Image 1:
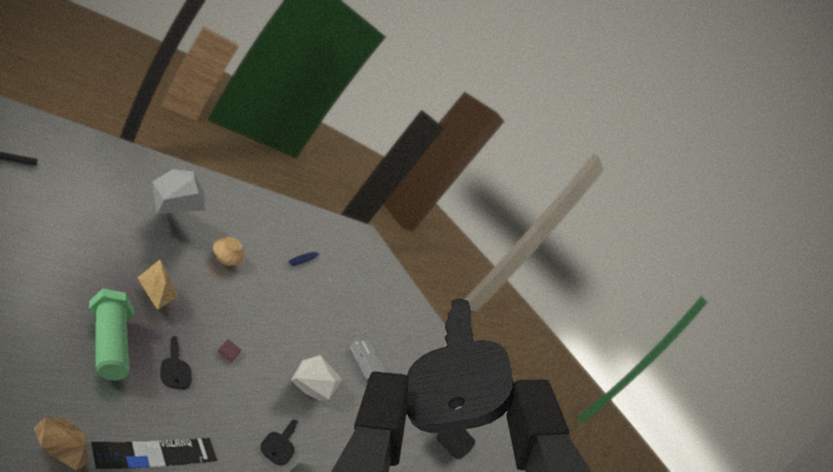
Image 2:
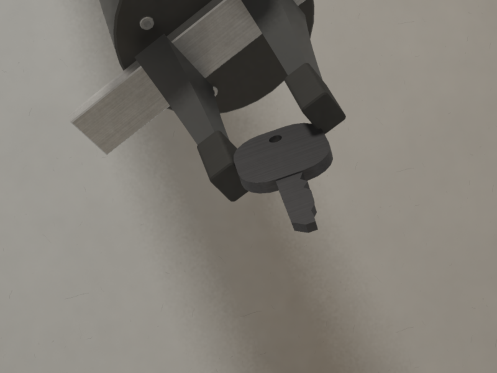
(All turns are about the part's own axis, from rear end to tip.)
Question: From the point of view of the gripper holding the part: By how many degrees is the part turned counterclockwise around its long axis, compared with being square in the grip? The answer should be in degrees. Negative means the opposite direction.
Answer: 20

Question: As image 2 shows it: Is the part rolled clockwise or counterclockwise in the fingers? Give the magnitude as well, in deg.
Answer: clockwise, 20°

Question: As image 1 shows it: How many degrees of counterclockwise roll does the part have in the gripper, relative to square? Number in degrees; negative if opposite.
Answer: 20
